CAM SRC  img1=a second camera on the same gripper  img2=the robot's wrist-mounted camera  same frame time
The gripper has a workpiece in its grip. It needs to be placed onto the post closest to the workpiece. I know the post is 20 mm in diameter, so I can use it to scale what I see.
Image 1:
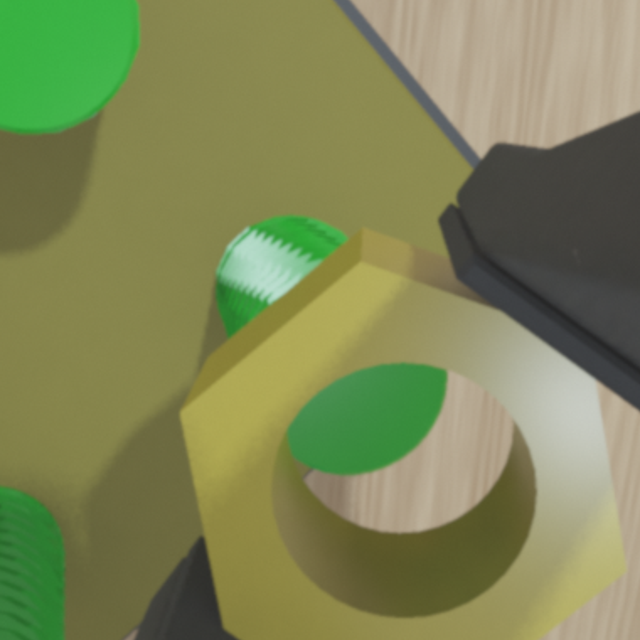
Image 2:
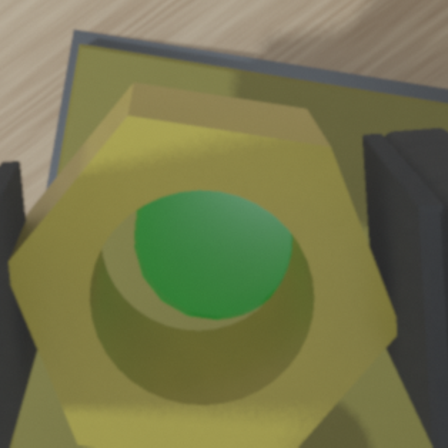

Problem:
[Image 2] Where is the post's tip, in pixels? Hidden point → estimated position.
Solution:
[213, 237]

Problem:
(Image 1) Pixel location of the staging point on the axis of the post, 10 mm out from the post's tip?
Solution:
[380, 421]

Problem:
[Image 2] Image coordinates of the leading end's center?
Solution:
[196, 238]

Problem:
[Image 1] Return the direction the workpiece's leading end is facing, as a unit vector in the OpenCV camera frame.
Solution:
[0.04, -0.12, 0.99]

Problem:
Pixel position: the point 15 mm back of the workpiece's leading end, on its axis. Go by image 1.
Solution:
[402, 482]

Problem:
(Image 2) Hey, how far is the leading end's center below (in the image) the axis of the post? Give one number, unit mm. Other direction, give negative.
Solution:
-1.0

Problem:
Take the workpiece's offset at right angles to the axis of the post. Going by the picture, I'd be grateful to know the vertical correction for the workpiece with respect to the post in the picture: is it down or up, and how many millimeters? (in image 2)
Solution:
Down, 1.0 mm

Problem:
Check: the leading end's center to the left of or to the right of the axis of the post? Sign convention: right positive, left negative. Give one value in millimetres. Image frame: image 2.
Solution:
-1.0

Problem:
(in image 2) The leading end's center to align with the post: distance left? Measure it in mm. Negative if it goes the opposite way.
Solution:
-1.0

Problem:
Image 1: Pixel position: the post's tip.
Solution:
[356, 386]

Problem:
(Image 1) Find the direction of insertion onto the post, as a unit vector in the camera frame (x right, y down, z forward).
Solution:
[-0.20, -0.17, 0.97]

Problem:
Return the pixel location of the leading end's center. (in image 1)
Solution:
[399, 423]

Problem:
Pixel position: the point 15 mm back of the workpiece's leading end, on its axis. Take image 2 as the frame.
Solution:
[200, 290]

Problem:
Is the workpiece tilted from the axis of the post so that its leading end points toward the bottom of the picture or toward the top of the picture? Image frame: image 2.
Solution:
Up

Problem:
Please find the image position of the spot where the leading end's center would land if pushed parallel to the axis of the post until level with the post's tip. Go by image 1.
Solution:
[371, 384]

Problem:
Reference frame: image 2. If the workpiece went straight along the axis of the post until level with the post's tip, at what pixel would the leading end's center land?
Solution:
[205, 228]

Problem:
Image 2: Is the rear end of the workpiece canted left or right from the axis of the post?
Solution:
Right

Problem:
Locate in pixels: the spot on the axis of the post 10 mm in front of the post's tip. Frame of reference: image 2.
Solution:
[207, 247]
